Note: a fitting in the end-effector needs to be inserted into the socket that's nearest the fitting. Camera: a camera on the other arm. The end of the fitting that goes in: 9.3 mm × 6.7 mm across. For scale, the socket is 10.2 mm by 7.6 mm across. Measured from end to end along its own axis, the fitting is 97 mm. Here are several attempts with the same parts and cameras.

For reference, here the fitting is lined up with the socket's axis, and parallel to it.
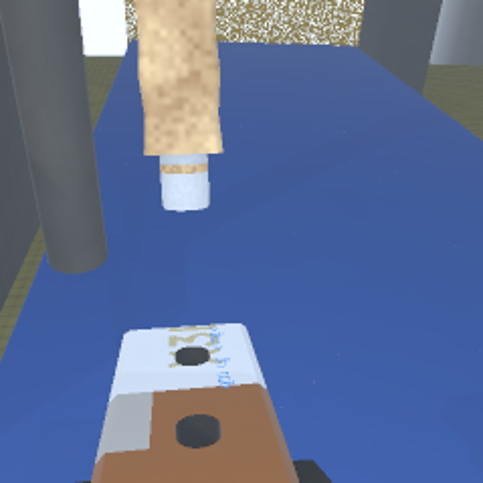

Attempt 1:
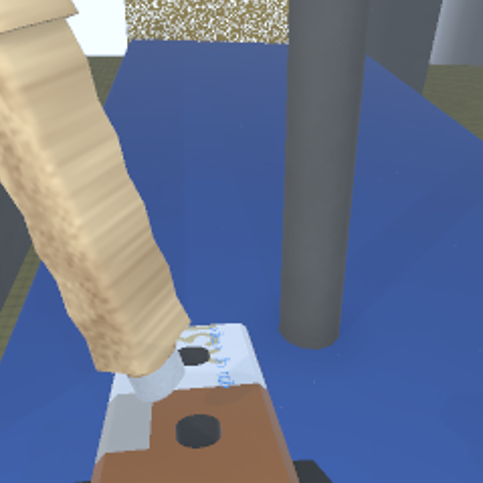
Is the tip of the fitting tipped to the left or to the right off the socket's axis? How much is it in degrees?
16.2° right
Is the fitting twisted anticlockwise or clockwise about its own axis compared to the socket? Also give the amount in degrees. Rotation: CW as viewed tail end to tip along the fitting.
35.0° clockwise
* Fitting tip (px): [161, 382]
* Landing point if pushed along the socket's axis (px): [165, 433]
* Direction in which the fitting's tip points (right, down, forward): [0.28, 0.86, 0.44]
